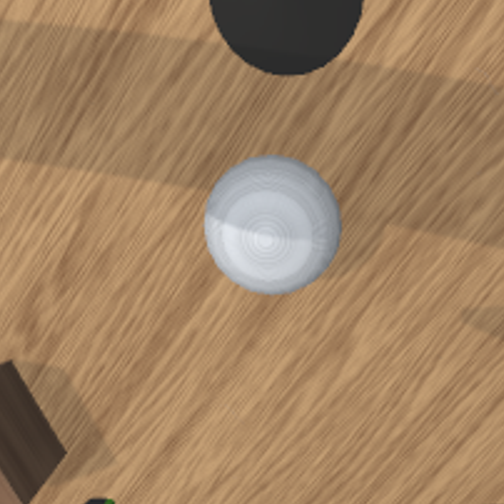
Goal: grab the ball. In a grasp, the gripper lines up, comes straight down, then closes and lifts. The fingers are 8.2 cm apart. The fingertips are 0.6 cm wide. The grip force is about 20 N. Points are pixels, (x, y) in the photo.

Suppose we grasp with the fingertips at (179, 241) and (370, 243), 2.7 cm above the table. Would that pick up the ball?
Yes
